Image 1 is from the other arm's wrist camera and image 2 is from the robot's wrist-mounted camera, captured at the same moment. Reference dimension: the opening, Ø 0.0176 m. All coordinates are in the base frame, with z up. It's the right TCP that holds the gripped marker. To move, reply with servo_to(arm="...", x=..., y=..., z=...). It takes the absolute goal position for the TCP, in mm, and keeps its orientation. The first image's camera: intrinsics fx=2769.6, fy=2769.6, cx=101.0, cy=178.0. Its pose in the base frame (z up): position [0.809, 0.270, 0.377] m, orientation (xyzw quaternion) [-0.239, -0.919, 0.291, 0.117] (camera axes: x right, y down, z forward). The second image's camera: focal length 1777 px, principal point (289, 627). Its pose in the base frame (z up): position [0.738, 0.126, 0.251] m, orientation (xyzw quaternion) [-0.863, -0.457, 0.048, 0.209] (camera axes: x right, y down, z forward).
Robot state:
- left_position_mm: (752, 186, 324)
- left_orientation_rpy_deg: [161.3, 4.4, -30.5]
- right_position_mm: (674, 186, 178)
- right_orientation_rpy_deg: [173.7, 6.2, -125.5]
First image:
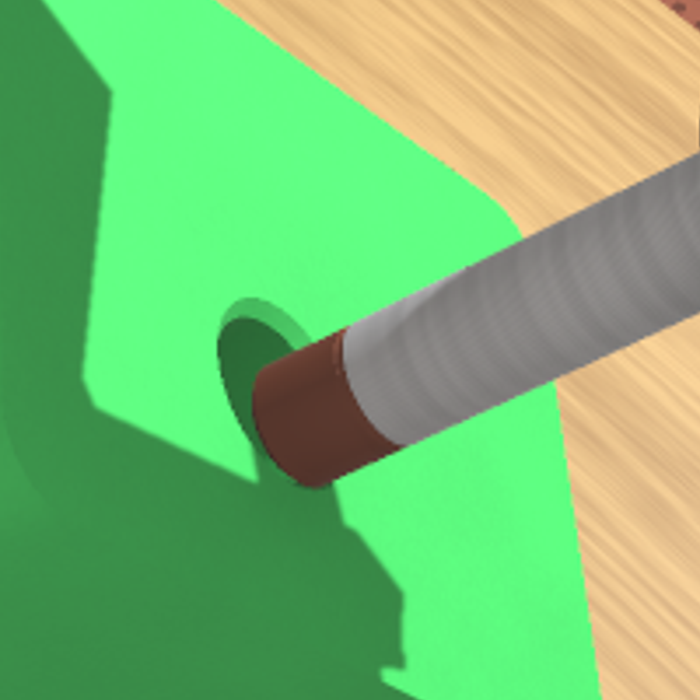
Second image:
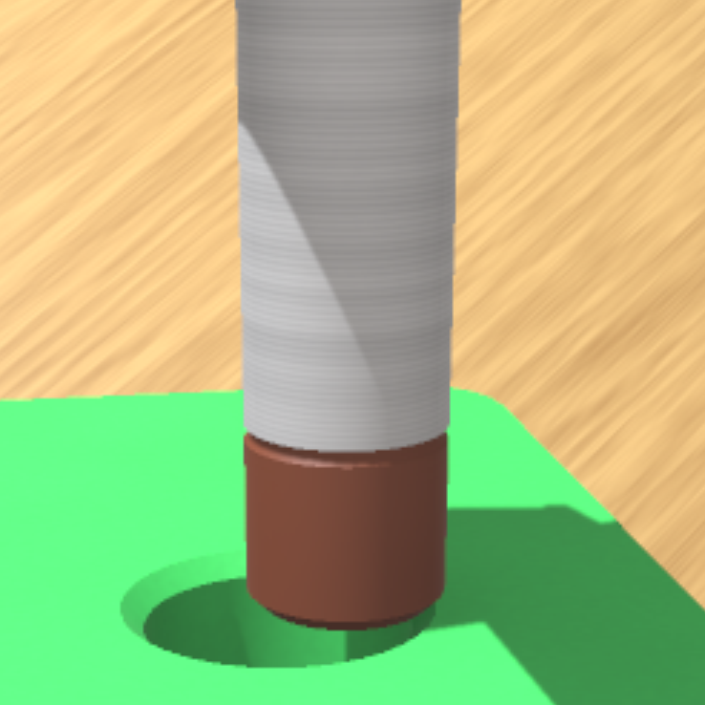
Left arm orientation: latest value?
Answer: [161.3, 4.4, -30.5]
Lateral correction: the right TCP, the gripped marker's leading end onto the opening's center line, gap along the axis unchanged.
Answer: servo_to(arm="right", x=672, y=182, z=178)
